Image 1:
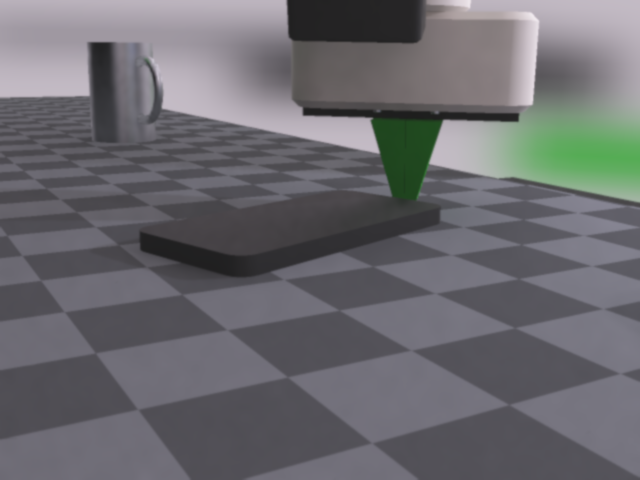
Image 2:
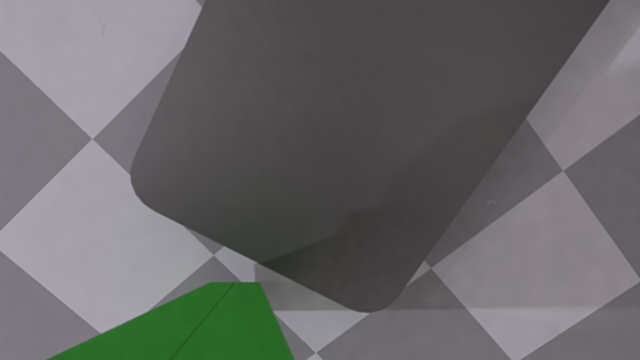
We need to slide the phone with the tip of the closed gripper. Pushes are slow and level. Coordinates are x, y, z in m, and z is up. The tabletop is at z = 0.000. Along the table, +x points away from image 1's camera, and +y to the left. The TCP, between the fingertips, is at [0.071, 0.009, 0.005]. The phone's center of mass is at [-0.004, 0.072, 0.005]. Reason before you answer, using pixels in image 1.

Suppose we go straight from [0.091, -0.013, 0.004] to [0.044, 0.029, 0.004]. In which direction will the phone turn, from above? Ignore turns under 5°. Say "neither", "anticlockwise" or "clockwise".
Center of mass: [302, 225]
Path: [434, 196] to [375, 209]
Looking along the push, its line passes 0.001 m right of the center of mass.
That leaves almost no lever to turn it.
Answer: neither
